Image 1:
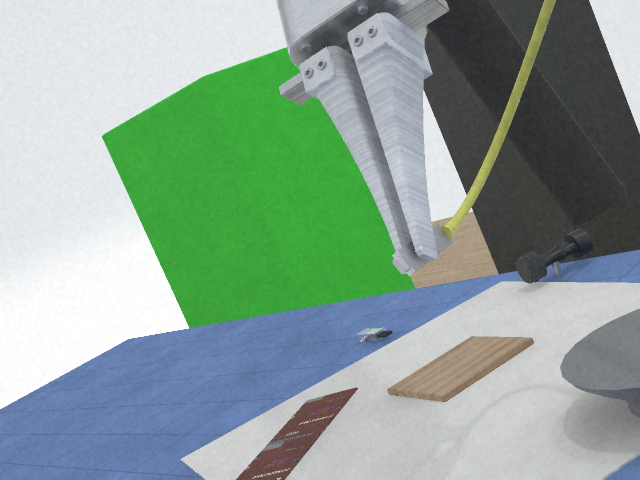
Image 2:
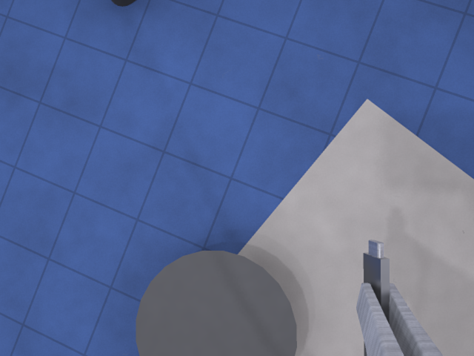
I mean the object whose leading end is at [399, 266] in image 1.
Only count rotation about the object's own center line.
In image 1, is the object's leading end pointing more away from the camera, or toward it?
toward

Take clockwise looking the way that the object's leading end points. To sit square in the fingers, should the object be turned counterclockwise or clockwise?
counterclockwise

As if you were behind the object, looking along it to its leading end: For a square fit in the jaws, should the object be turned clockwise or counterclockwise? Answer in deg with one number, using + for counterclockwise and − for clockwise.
+13.0
